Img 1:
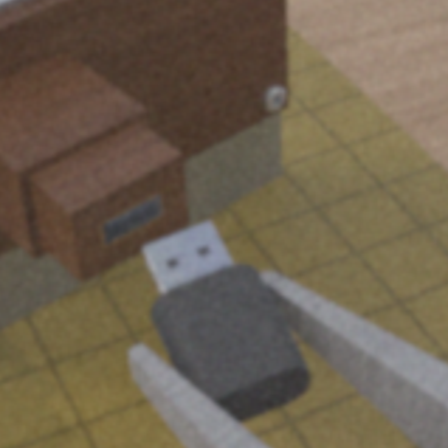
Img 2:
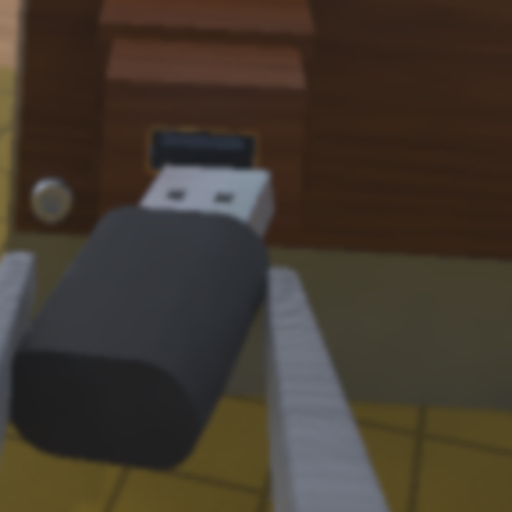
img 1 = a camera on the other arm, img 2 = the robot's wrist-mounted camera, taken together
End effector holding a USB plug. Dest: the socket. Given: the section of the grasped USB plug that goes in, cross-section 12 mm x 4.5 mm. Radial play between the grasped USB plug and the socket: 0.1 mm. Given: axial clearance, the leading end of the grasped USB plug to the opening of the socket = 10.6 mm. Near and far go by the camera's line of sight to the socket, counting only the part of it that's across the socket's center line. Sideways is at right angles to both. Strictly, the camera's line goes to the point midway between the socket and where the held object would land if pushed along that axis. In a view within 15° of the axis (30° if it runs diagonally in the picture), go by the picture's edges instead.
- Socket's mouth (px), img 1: [132, 219]
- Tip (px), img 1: [178, 241]
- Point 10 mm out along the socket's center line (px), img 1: [167, 248]
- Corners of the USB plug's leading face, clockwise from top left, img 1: [141, 246], [209, 219], [213, 237], [146, 263]
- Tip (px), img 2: [219, 187]
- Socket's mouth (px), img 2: [202, 152]
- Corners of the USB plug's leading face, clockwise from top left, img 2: [164, 164], [269, 170], [274, 211], [169, 204]
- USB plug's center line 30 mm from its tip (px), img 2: [114, 377]
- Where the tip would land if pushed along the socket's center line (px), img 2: [218, 146]
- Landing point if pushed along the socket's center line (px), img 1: [140, 211]

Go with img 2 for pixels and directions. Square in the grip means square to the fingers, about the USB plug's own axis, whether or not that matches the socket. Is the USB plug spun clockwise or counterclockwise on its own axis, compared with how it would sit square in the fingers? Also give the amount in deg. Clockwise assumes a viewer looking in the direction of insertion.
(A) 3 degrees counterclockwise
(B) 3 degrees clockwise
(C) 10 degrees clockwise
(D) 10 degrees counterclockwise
D

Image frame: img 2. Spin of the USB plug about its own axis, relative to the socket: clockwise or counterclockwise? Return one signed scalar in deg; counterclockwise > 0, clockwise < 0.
9

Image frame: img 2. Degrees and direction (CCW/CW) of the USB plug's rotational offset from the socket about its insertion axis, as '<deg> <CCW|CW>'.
9 CCW

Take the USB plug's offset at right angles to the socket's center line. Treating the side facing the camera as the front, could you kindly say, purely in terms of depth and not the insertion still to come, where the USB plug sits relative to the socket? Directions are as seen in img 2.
In front of it

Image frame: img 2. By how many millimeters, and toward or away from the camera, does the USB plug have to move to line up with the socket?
0.7 mm away from the camera.

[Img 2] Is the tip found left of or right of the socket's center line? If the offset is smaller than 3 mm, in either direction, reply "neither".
neither

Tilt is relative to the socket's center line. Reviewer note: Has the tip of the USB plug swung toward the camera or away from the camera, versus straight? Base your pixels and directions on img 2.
The tip has swung 6° toward the camera.

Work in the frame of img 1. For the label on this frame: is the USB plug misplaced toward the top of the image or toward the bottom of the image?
Top

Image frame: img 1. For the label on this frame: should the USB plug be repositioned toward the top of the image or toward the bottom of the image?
Bottom

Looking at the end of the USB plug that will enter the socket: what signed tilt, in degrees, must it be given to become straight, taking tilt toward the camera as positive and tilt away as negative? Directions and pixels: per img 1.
4°

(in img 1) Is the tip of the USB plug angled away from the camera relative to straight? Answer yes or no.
yes
